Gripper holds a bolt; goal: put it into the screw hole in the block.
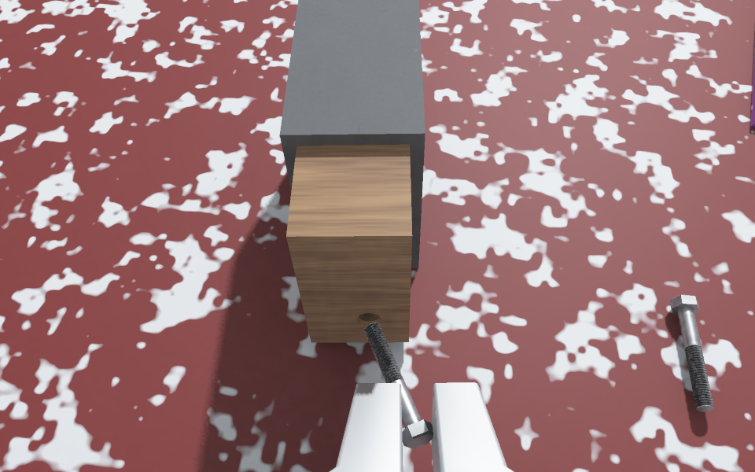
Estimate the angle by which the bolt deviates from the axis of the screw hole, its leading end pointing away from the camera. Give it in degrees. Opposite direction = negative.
5
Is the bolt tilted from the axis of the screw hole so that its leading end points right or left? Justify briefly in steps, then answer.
Leading end at [371, 326]
20 mm back along its center line: [415, 428]
If it were straight, that would be at [369, 440]
The difference has a component of 45.4 px right
At about 6.34 px/mm, that's 45.4 / 6.34 = 7.2 mm
Its tail end leans asin(7.2 / 20) = 21° that way, so its leading end points left
=> Left
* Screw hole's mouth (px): [368, 319]
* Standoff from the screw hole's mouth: 2.1 mm
